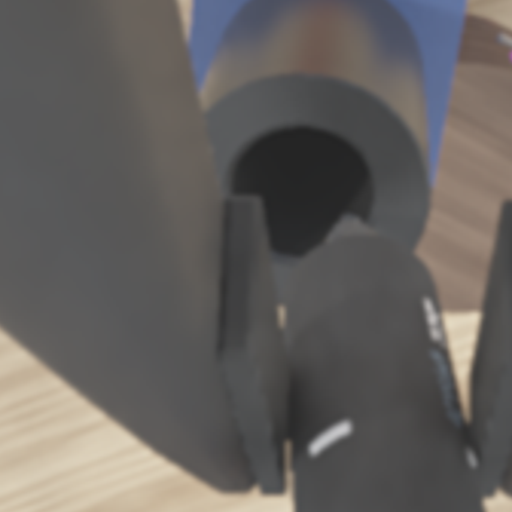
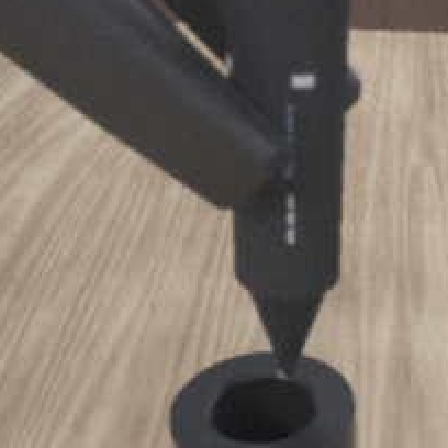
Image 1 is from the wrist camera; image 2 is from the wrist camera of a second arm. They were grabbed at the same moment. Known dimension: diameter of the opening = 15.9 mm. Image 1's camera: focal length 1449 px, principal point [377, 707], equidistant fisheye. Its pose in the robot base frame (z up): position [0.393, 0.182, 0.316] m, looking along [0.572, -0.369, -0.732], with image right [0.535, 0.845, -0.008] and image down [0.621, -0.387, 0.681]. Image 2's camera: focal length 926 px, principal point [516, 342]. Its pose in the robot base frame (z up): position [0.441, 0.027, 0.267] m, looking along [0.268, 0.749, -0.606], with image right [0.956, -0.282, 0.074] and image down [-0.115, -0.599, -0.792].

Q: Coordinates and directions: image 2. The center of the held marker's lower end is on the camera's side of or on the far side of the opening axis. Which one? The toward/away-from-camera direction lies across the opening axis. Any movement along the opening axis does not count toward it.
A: far side

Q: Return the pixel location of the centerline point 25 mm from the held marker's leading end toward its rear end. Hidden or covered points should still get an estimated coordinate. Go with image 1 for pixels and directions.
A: [364, 337]

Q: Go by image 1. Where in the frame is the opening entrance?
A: [301, 195]

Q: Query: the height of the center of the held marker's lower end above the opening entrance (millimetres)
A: 2.8

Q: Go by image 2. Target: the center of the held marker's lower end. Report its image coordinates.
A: [287, 374]

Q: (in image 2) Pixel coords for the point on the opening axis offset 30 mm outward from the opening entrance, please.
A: [243, 240]

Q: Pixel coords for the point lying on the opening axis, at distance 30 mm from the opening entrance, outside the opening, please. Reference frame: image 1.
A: [284, 322]

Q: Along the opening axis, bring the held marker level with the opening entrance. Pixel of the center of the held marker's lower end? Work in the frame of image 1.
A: [349, 210]

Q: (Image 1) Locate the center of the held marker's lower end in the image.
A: [348, 220]

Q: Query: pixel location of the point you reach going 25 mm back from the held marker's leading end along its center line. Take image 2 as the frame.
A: [287, 234]

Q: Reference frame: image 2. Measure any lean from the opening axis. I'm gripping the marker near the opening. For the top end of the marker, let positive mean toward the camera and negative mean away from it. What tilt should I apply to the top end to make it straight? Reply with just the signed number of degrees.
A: 2.9

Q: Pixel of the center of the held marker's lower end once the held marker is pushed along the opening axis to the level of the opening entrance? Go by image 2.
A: [289, 387]

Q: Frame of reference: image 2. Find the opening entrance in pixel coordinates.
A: [263, 405]

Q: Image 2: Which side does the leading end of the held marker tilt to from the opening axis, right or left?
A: left

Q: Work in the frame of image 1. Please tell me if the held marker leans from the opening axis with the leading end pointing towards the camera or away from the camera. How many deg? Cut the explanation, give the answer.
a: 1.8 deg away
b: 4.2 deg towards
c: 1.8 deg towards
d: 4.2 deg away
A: c

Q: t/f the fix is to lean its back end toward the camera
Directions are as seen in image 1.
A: true
